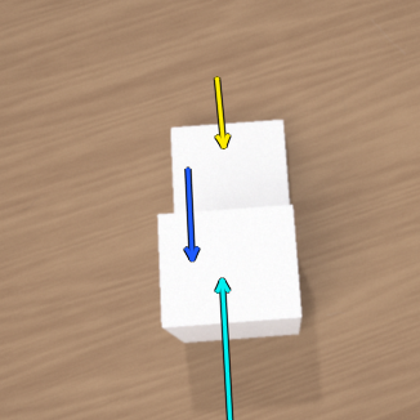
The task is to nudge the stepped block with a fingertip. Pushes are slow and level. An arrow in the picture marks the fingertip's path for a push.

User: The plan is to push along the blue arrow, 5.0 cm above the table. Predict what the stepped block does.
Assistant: It slides, and turns counterclockwise by about 30° (seen from above).
